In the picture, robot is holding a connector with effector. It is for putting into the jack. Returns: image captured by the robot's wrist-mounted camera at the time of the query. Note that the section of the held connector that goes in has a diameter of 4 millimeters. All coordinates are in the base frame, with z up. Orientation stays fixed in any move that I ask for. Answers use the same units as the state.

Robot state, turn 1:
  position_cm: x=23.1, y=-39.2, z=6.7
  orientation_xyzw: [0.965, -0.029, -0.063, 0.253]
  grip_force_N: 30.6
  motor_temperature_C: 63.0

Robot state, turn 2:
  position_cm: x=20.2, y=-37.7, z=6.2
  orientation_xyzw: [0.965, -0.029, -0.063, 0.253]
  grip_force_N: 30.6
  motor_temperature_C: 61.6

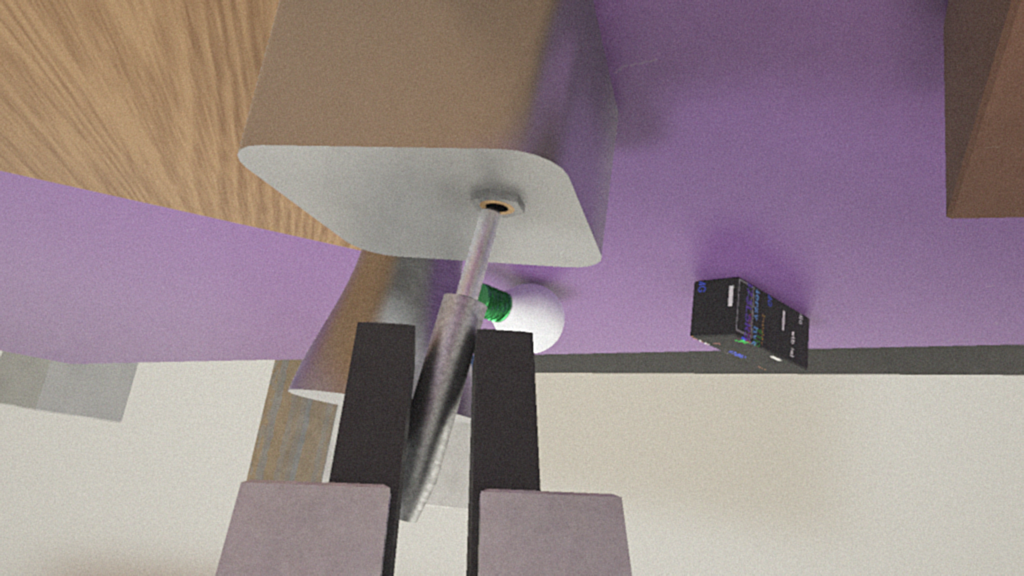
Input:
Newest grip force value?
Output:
30.6 N
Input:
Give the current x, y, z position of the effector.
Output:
x=20.2, y=-37.7, z=6.2
